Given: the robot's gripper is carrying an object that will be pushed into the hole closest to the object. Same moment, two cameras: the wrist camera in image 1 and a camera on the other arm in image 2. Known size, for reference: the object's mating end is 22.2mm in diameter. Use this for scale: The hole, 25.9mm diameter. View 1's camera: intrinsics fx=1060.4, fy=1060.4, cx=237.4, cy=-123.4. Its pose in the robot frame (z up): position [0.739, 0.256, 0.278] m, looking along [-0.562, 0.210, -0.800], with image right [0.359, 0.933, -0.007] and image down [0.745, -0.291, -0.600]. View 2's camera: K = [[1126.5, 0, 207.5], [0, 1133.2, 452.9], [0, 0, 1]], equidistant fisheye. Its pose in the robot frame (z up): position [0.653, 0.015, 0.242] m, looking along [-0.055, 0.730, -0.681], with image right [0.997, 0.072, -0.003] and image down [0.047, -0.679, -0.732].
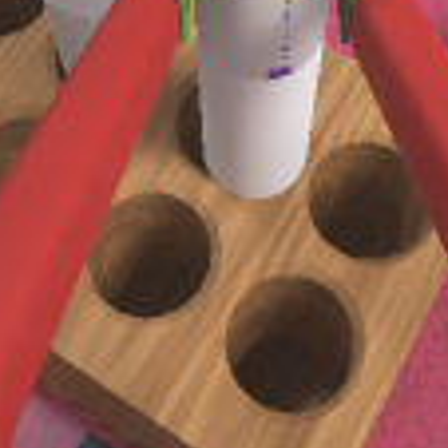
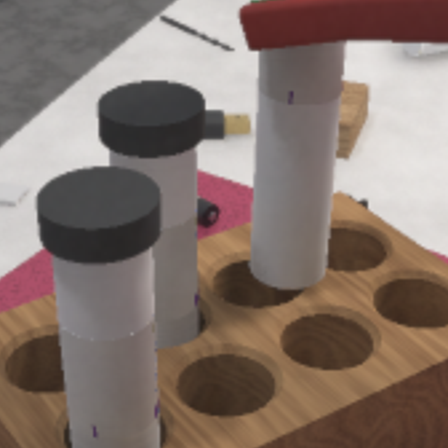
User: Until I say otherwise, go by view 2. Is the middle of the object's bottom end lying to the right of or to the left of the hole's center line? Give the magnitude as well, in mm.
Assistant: 9.1 mm right

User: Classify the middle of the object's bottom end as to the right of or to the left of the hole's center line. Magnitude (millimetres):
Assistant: 9.1 mm right

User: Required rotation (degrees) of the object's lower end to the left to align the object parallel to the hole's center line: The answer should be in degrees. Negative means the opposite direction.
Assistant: -1

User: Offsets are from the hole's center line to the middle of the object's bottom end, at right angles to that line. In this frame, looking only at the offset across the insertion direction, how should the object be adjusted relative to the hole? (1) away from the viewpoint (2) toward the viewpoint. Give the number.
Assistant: 2

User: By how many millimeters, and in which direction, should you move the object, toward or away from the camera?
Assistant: 1.5 mm toward the camera

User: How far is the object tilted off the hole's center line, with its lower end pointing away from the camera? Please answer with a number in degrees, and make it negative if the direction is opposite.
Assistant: 0
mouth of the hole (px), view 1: (233, 119)
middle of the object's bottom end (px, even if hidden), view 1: (255, 149)
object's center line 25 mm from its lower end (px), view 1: (257, 101)
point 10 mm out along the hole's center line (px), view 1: (232, 100)
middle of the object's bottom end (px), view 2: (287, 270)
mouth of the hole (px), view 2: (256, 278)
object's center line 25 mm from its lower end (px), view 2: (292, 195)
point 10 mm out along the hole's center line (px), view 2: (257, 249)
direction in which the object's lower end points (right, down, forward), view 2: [-0.02, 0.73, 0.68]
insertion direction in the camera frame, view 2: [0.00, 0.73, 0.68]
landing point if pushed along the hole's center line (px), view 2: (287, 276)
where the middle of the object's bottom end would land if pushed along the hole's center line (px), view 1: (255, 153)
